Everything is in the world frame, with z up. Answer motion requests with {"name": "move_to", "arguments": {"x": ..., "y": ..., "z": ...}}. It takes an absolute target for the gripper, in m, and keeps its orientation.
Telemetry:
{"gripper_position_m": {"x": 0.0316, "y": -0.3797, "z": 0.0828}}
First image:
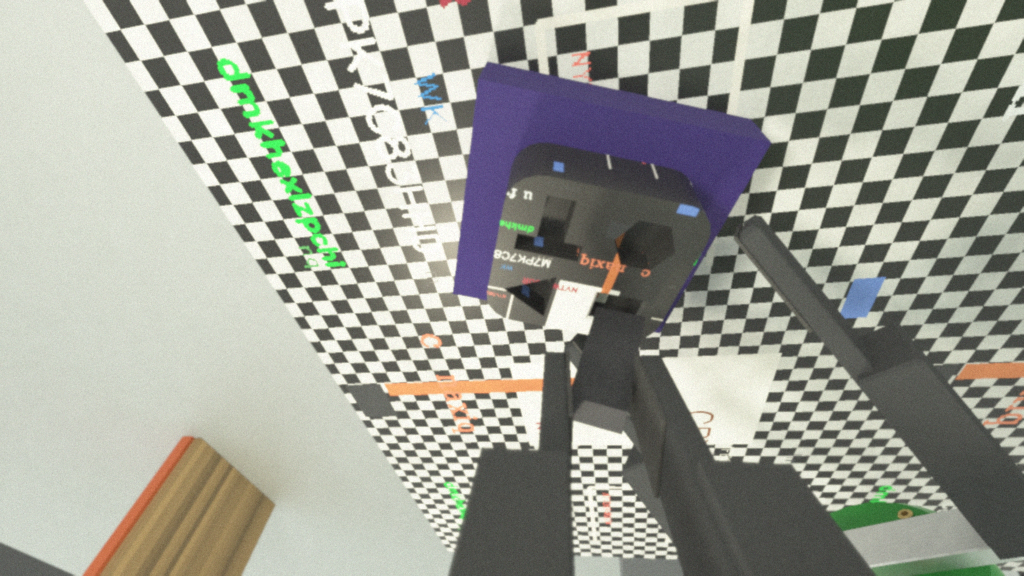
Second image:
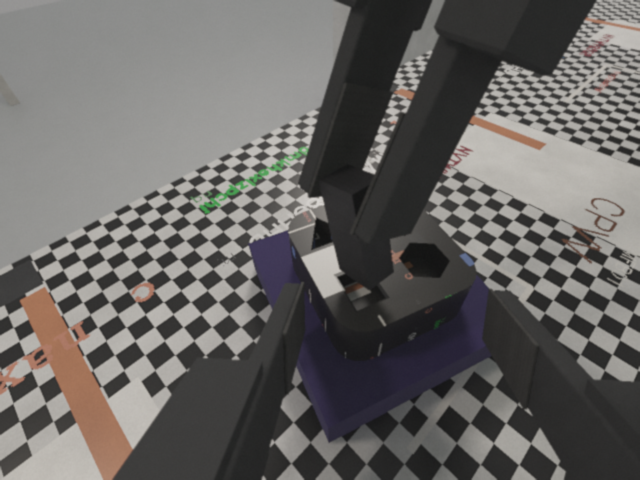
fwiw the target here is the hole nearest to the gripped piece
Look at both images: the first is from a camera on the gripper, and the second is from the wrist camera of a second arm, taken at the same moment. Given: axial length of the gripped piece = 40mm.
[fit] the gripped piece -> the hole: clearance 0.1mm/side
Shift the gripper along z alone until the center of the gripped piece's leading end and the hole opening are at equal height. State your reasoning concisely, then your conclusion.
Now at {"x": 0.0316, "y": -0.3797, "z": 0.0828}
Move by {"x": 0.0000, "y": 0.0000, "z": -0.0091}
x: 0.0316 + 0.0000 = 0.0316
y: -0.3797 + 0.0000 = -0.3797
z: 0.0828 - 0.0091 = 0.0737
=> {"name": "move_to", "arguments": {"x": 0.0316, "y": -0.3797, "z": 0.0737}}
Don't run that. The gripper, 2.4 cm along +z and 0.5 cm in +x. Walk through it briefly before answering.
Now at {"x": 0.0316, "y": -0.3797, "z": 0.0828}
Move by {"x": 0.0050, "y": 0.0000, "z": 0.0240}
x: 0.0316 + 0.0050 = 0.0366
y: -0.3797 + 0.0000 = -0.3797
z: 0.0828 + 0.0240 = 0.1068
=> {"name": "move_to", "arguments": {"x": 0.0366, "y": -0.3797, "z": 0.1068}}
